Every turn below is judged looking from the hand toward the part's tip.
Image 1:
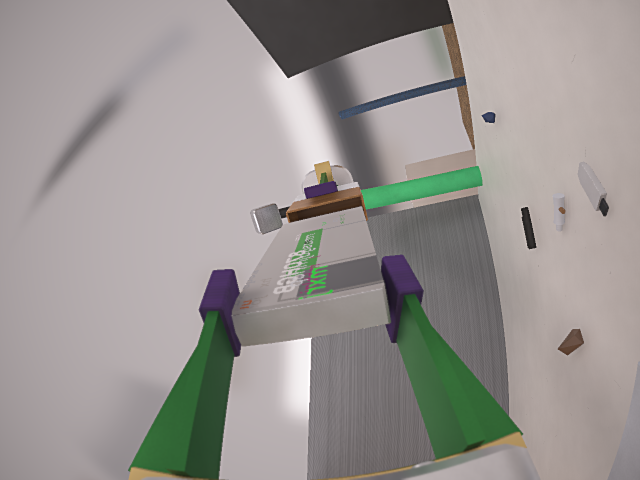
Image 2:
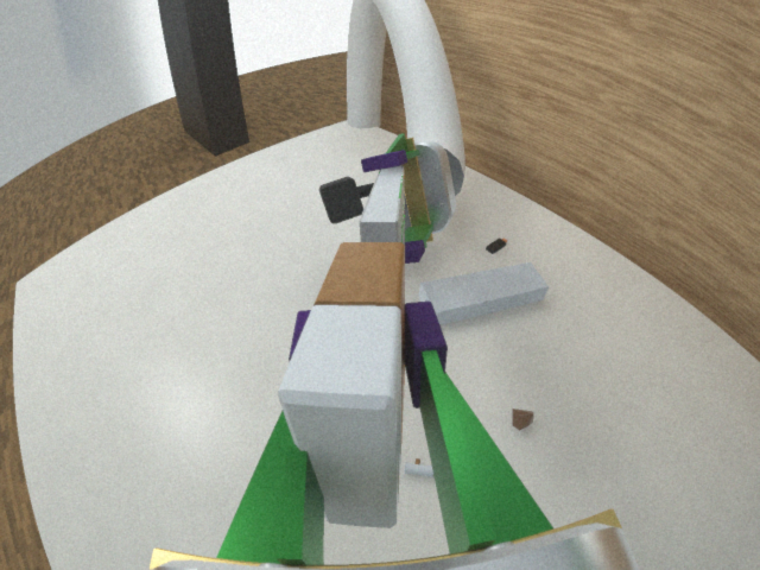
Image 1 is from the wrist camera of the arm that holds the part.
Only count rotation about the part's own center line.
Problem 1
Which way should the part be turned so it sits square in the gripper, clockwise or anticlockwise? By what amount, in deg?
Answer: Clockwise, 11°
